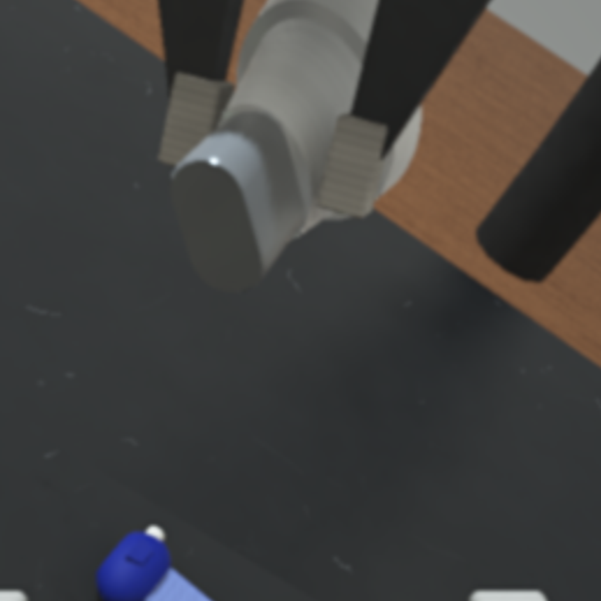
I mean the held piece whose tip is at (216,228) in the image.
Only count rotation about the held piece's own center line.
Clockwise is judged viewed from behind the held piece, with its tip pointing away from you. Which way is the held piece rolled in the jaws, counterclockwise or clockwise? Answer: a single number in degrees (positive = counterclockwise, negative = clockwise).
-23.8
